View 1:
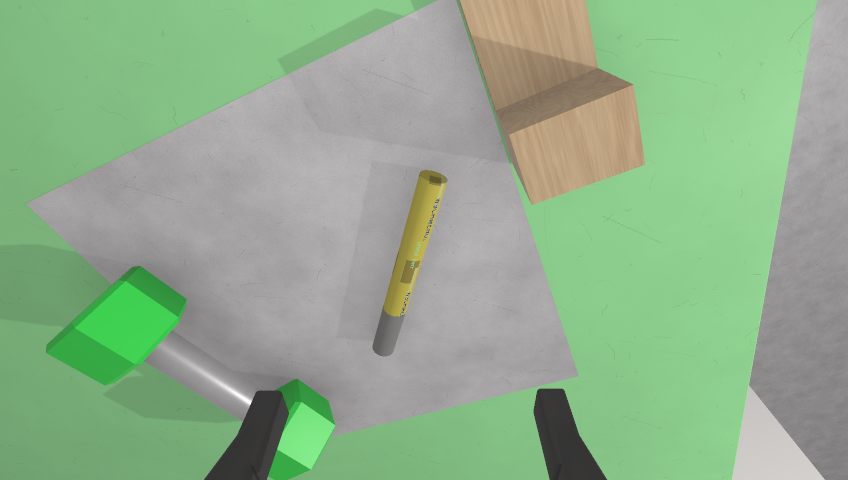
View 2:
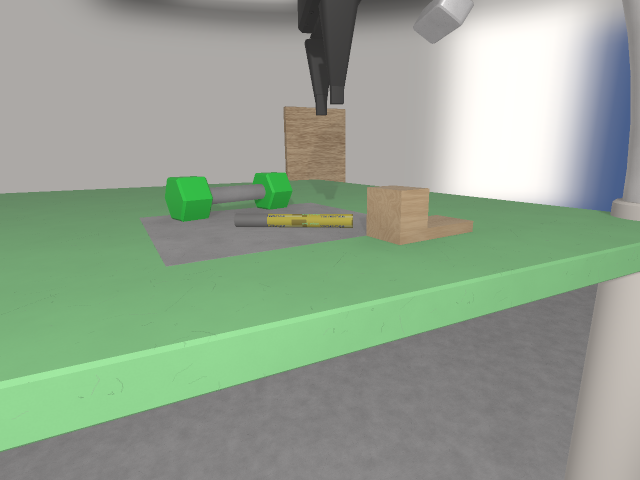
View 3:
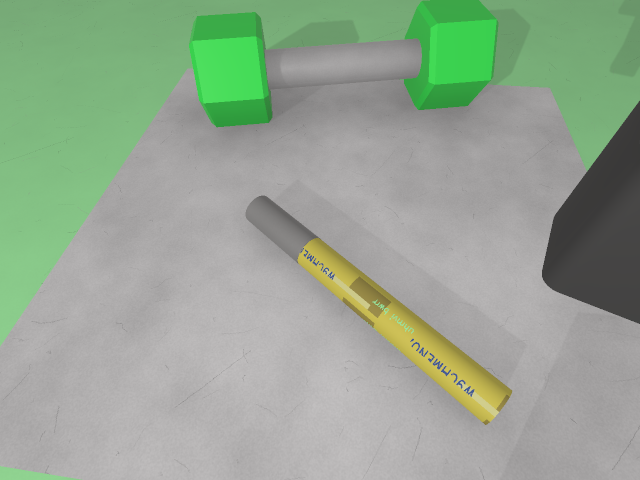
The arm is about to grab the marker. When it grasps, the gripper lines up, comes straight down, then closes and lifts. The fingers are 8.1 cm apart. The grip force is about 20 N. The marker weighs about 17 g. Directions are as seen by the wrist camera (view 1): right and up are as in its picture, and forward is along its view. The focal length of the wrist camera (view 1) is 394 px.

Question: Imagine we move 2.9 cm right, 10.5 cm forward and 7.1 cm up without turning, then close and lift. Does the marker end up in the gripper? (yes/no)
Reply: yes

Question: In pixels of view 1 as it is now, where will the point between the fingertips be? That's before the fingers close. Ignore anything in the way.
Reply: (464, 208)

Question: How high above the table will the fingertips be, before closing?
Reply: 0.3 cm
